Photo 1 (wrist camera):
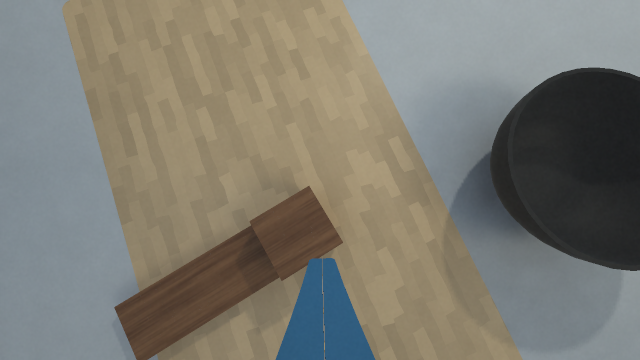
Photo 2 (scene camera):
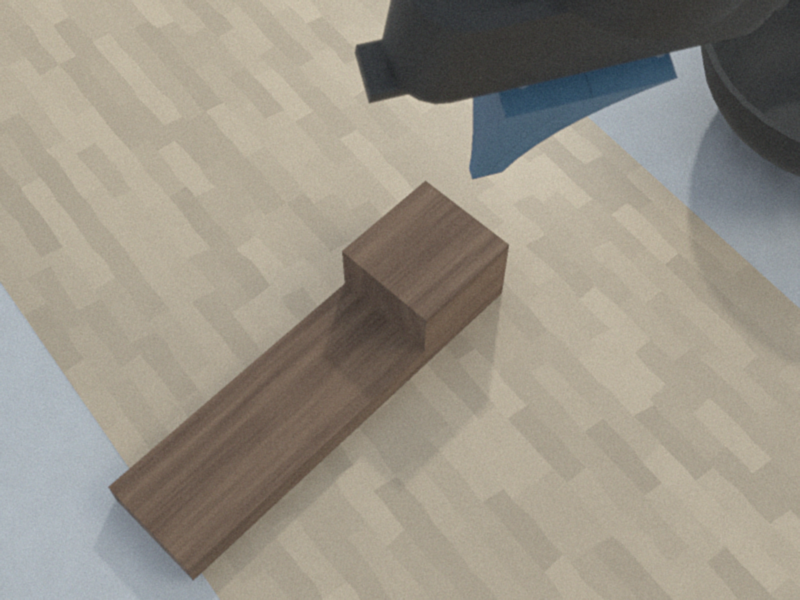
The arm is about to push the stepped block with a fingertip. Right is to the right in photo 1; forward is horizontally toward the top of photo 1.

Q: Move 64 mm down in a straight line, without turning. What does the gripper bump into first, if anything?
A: The stepped block
